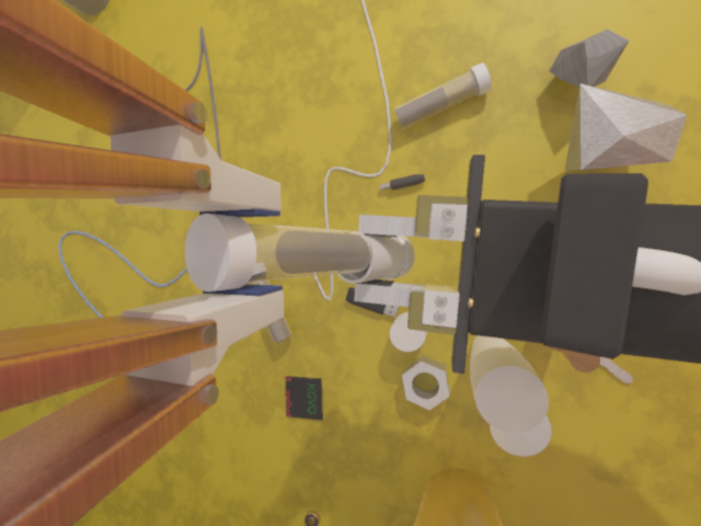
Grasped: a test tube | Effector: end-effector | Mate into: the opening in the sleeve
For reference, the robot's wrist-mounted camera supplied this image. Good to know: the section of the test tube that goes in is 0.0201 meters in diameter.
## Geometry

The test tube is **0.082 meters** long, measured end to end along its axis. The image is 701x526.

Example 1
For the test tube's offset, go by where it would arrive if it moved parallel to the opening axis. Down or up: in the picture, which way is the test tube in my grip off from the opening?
up

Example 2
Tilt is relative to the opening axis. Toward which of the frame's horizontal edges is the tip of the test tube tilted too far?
Toward the bottom edge

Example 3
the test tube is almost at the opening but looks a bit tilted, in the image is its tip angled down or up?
its tip is angled down.

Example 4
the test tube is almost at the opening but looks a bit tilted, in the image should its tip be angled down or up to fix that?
its tip should be angled up.

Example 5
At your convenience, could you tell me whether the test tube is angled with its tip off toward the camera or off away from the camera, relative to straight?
Toward

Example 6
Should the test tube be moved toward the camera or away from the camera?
away from the camera

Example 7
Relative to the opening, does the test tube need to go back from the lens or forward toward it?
Back from the lens, 4.1 mm.
